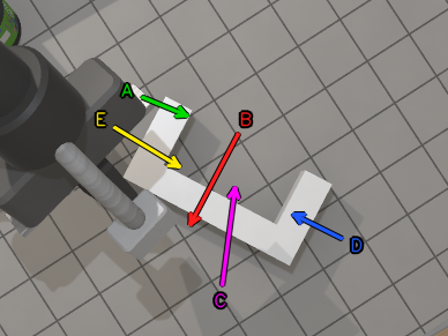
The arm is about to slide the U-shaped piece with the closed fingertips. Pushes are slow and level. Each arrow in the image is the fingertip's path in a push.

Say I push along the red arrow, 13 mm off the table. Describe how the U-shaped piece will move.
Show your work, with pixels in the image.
The push goes from (238, 134) to (190, 224).
In the image, it goes mostly down.
The center of mass is at (220, 192).
The push's line passes left of the center of mass.
Pushing down, left of the center of mass, turns it counterclockwise.
Answer: It slides, and turns counterclockwise by about 15° (seen from above).
